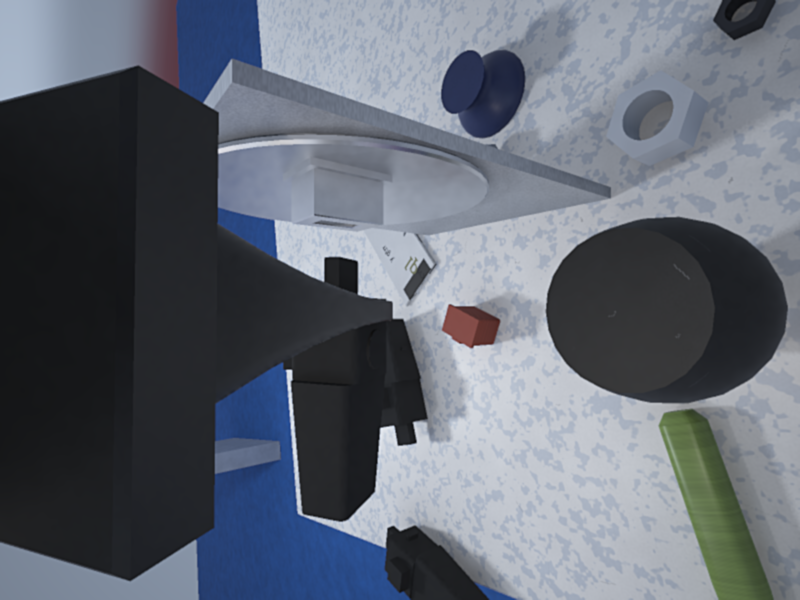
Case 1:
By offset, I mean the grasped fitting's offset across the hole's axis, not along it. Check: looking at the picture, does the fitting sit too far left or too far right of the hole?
Too far right
